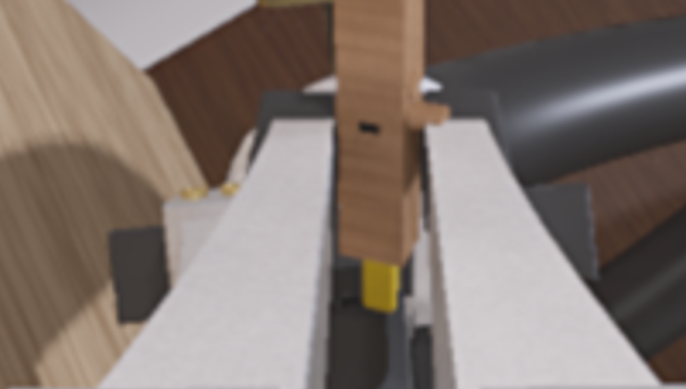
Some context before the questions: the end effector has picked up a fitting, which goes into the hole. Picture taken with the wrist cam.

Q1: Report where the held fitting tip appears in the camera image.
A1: (380, 305)

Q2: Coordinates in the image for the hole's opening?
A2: (357, 299)

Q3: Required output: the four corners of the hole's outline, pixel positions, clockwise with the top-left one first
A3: (340, 296), (374, 292), (374, 303), (339, 306)

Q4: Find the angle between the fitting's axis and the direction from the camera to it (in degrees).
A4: 52

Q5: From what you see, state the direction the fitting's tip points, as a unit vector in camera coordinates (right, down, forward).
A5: [0.00, 0.90, 0.45]

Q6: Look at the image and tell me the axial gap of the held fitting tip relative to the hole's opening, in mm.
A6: 1.5

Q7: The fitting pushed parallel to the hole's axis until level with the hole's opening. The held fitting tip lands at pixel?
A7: (381, 314)

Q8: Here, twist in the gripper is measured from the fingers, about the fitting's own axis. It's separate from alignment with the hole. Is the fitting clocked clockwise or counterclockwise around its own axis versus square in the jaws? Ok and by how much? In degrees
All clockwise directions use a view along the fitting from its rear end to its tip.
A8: Hard to tell from this view: somewhere between 38° clockwise and 4° counterclockwise. A closer look or another angle would help.

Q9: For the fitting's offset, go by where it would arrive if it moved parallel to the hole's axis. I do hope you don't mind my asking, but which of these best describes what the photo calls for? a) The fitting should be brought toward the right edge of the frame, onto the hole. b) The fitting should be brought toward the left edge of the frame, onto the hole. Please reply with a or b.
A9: b

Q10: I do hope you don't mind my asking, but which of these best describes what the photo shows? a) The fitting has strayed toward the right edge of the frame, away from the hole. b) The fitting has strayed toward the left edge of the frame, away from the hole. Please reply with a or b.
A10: a

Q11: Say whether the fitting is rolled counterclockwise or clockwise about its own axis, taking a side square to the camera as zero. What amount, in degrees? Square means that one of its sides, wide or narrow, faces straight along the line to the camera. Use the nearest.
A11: Unclear from this view: probably between 38° clockwise and 4° counterclockwise. A closer look or another angle would help.

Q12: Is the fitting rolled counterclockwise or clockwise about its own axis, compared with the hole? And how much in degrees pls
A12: Unclear from this view: probably between 37° clockwise and 5° counterclockwise. A closer look or another angle would help.

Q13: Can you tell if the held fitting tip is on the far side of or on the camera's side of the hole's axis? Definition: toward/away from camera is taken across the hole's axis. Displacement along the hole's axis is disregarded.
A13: camera's side

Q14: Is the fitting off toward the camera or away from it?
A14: toward

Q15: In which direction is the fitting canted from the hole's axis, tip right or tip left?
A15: left

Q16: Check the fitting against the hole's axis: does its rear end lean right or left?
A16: right
